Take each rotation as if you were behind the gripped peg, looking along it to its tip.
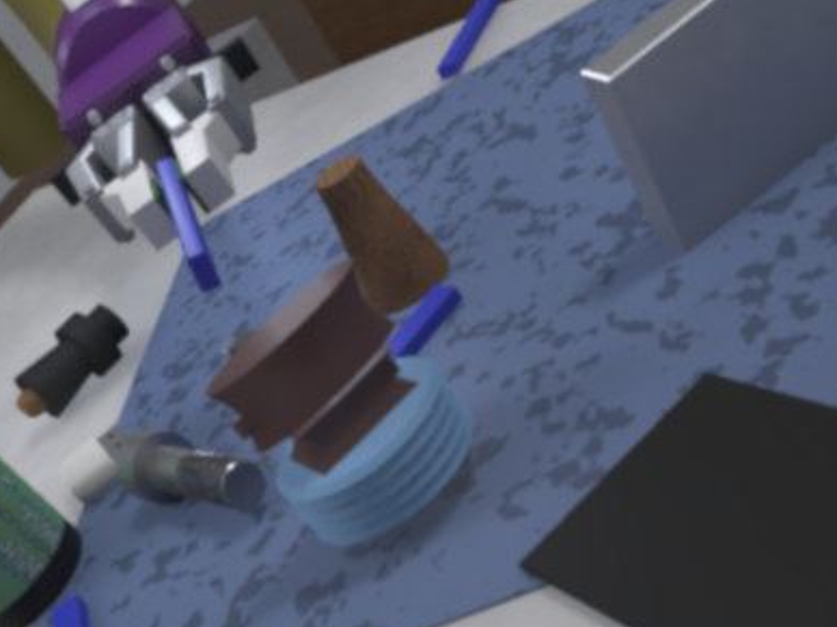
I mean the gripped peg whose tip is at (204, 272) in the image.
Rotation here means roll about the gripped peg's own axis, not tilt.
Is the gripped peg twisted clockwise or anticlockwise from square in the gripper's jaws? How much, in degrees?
anticlockwise, 13 degrees

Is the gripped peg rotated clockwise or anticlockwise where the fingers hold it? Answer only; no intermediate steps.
anticlockwise
